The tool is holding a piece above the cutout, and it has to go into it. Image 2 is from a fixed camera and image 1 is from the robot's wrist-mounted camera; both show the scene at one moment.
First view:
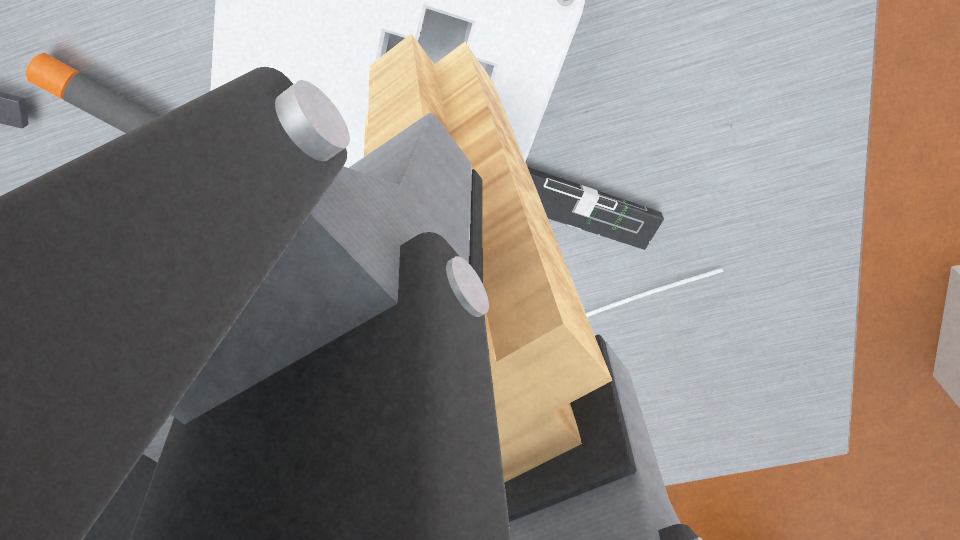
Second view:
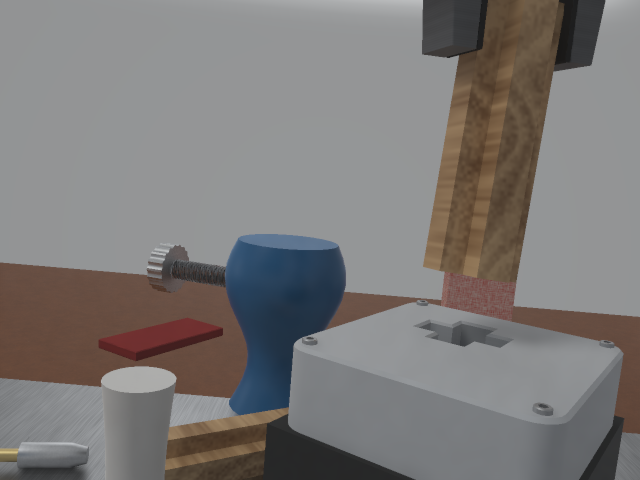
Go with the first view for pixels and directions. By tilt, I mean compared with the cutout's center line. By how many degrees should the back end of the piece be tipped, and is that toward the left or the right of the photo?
8°, toward the left.
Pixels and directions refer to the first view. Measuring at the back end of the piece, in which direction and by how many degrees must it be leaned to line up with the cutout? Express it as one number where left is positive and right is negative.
+8°
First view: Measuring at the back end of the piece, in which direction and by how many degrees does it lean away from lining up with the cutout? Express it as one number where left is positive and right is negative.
-8°
